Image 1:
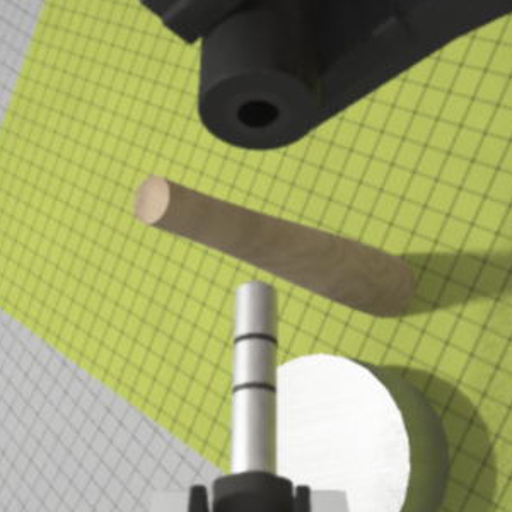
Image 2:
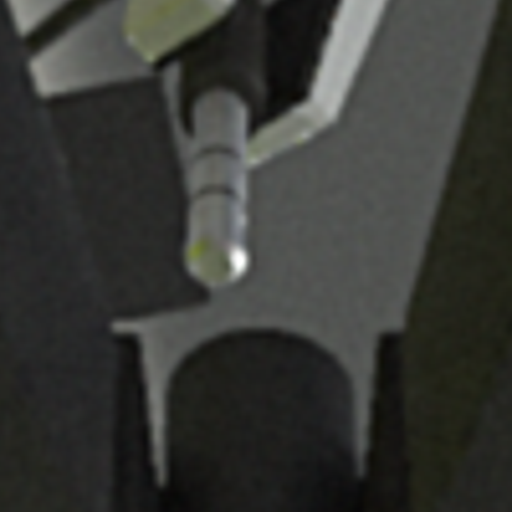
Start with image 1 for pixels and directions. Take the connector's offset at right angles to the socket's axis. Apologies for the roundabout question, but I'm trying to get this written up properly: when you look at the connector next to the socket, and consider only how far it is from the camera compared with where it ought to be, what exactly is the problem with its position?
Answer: It's too far from the camera
